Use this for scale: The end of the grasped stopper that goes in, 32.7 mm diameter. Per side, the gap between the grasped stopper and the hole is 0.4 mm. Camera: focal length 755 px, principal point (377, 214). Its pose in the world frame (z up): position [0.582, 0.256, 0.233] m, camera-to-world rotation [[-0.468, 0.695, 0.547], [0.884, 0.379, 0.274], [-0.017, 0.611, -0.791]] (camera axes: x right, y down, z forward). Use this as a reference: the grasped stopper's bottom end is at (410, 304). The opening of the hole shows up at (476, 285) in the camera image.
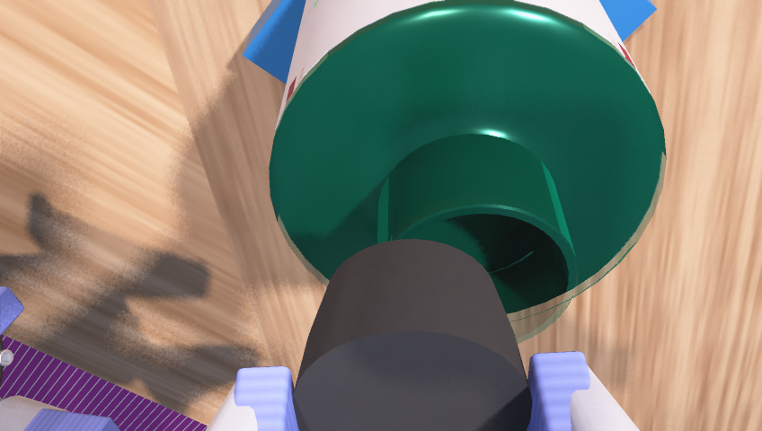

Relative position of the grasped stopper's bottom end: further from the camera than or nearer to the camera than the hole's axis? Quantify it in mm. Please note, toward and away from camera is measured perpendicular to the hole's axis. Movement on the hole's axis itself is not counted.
7.7 mm nearer
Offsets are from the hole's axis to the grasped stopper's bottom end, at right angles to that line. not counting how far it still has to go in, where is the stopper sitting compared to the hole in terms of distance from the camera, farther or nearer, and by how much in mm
nearer, 7.7 mm
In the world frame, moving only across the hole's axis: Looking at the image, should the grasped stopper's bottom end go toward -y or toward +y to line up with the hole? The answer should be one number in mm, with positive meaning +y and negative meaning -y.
14.1
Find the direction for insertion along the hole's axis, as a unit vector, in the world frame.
[0.00, 0.00, -1.00]
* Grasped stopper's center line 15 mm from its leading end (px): (411, 374)
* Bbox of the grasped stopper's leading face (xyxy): [326, 239, 496, 360]
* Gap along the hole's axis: 11.6 mm
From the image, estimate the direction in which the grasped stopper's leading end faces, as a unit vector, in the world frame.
[-0.02, 0.00, -1.00]
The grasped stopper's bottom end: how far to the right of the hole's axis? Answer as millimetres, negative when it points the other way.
-11.7
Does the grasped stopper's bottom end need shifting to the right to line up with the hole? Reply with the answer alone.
Yes
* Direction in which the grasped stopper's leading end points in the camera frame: [0.03, -0.62, 0.78]
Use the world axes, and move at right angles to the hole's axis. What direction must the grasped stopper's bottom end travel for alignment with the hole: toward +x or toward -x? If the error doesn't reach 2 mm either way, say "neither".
neither
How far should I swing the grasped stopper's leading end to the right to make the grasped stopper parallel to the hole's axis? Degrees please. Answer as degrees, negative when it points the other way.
-1
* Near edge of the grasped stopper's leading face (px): (403, 239)
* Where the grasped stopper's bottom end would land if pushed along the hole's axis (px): (409, 258)
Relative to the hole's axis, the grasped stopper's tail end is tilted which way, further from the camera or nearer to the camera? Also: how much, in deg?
1° further
